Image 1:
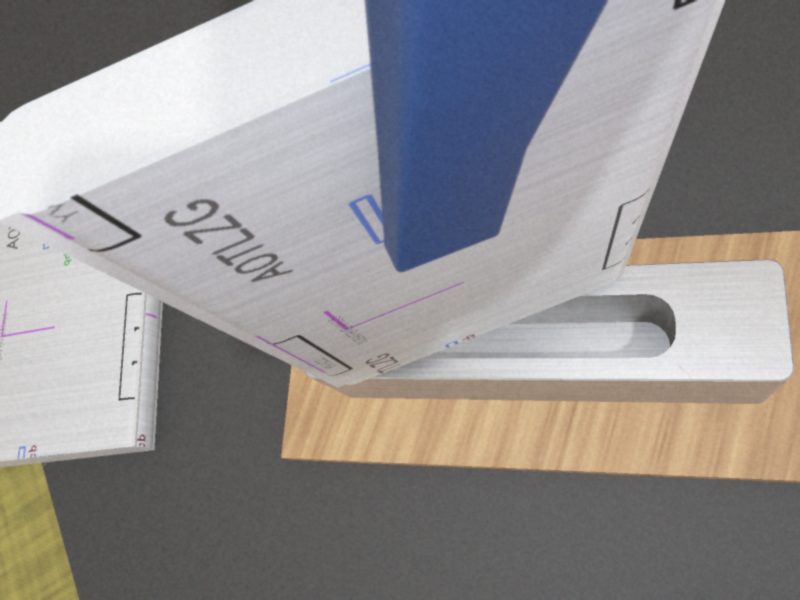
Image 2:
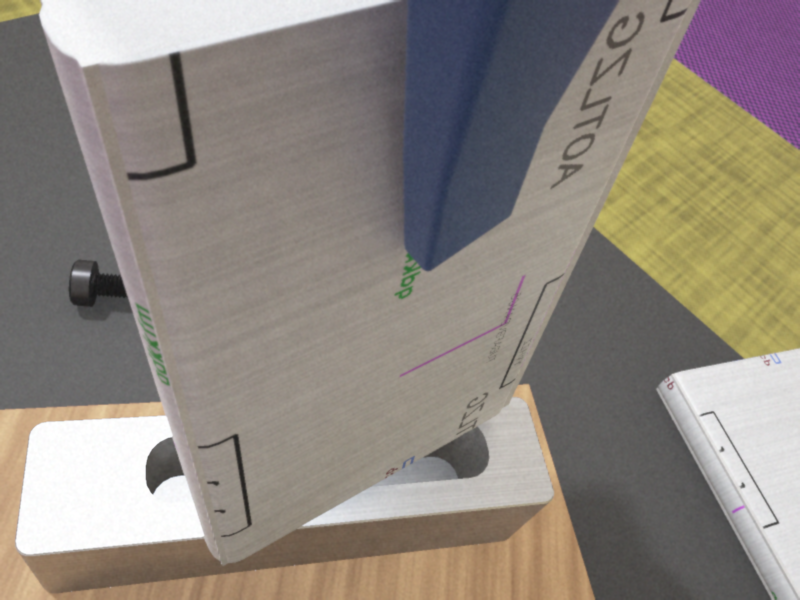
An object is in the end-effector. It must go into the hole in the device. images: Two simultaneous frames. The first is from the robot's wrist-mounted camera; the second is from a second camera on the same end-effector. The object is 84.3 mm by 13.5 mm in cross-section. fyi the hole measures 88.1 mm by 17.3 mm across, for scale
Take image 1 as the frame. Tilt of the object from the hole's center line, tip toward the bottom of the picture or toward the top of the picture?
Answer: up
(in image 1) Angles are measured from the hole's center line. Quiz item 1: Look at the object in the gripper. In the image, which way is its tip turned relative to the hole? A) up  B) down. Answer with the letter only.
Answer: A
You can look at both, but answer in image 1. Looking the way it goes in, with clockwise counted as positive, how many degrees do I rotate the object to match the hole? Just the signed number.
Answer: +23
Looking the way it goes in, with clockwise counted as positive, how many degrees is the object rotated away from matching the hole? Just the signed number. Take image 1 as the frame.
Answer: -23
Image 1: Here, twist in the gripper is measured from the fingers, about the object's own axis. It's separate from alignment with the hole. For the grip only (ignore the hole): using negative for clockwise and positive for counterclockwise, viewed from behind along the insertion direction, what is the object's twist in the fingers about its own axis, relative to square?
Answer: -5°
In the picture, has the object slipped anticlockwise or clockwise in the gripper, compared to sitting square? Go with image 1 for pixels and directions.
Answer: clockwise
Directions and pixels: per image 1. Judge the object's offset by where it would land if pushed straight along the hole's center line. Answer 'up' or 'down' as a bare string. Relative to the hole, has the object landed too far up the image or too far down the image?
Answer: up
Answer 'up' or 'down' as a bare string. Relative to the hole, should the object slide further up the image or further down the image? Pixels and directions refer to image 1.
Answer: down
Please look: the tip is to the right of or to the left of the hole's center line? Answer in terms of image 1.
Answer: left
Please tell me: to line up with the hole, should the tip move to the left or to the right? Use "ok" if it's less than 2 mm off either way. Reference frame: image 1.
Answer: right
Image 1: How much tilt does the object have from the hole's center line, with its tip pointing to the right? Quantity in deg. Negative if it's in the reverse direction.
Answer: -6
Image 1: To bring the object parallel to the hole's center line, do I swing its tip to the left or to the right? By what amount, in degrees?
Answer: 6 degrees right
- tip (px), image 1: (471, 313)
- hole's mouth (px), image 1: (505, 327)
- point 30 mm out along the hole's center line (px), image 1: (484, 294)
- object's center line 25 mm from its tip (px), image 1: (461, 288)
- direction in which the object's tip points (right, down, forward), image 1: [0.19, 0.26, 0.95]
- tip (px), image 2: (366, 459)
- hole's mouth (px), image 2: (328, 457)
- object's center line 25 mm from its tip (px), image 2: (374, 411)
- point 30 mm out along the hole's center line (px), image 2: (347, 403)
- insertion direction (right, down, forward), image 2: [-0.23, 0.58, 0.79]
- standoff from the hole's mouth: 4.4 mm
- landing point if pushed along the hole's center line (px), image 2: (362, 466)
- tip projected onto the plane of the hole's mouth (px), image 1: (474, 317)
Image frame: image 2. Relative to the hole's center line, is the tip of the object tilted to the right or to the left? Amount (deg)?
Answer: 7 degrees right
